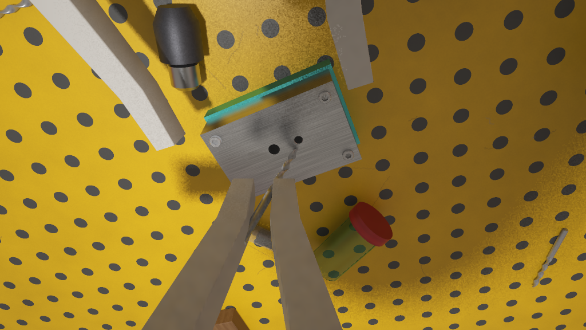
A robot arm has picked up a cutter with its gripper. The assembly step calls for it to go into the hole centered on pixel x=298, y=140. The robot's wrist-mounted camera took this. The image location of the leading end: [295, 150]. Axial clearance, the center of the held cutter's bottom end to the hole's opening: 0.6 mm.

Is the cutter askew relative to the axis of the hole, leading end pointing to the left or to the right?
right
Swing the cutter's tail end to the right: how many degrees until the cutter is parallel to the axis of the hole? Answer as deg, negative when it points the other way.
19
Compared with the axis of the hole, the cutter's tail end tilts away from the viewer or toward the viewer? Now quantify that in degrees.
away, 5°
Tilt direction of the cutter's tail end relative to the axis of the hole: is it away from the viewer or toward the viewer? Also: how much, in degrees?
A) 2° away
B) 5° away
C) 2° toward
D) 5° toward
B
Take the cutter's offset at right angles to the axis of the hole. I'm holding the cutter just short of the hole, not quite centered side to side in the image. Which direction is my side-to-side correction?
Rightward.
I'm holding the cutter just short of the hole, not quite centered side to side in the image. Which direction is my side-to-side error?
Leftward.
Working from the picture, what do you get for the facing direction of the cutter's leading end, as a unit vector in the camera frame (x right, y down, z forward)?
[0.33, -0.58, 0.75]
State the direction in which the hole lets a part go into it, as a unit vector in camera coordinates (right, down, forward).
[0.00, -0.53, 0.85]
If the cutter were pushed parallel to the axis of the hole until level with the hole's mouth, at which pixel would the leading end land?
[295, 150]
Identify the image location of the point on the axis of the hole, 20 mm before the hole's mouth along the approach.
[298, 162]
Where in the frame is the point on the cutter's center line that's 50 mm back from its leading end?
[251, 224]
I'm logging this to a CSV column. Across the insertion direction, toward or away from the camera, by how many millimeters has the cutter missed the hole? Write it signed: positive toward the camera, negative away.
-5.4
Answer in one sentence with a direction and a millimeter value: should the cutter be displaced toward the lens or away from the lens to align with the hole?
It should be displaced 5.4 mm toward the lens.
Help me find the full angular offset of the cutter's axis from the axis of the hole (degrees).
20°
